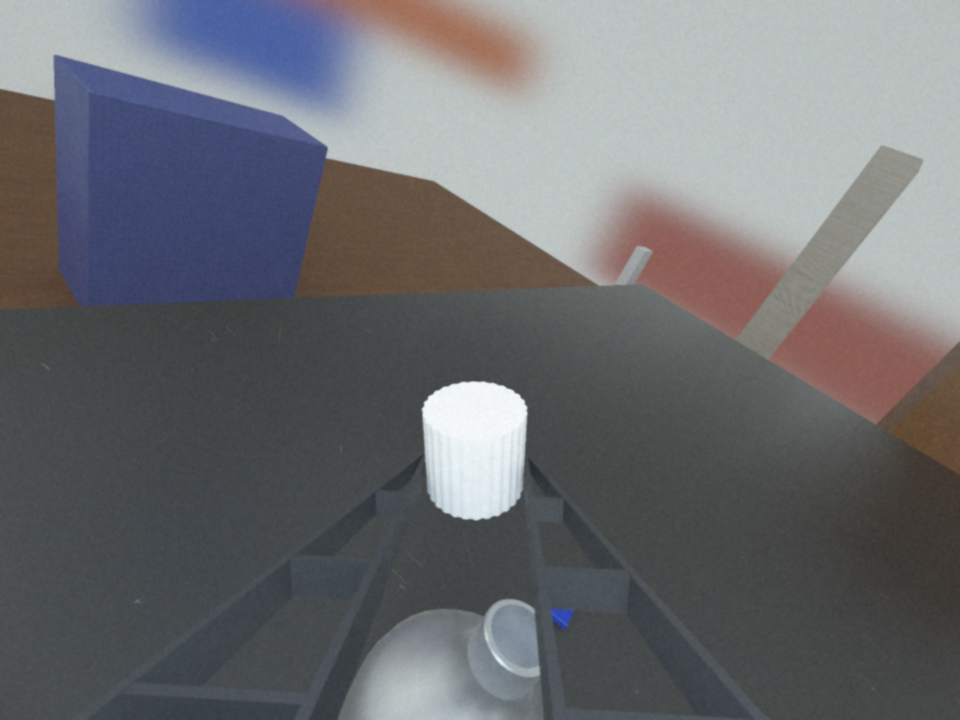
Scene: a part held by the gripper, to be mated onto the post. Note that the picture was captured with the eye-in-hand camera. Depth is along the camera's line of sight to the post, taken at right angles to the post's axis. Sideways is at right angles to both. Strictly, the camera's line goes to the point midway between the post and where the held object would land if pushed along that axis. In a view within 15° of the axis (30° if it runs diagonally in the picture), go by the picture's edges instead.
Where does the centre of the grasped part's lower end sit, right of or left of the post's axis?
Left
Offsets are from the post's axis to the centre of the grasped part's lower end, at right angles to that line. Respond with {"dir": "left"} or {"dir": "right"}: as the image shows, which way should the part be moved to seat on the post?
{"dir": "right"}
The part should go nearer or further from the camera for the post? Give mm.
Nearer, 12.3 mm.
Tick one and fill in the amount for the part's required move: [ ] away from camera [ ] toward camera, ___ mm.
Toward camera, 12.3 mm
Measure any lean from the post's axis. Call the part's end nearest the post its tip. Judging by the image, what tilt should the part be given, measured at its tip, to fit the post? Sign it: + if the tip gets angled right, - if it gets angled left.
-20°
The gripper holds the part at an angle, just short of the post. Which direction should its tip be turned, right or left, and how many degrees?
Left, 20 degrees
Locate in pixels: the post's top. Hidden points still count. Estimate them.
[520, 634]
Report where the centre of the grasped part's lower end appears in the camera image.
[474, 483]
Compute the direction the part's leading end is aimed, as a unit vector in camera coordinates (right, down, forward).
[0.00, 0.88, 0.47]
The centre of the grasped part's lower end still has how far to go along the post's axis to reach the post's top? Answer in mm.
24.0 mm
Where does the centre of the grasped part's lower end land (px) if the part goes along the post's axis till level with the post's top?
[446, 536]
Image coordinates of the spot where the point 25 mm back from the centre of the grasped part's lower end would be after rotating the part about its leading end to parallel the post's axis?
[509, 419]
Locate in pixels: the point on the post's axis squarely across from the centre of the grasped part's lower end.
[559, 582]
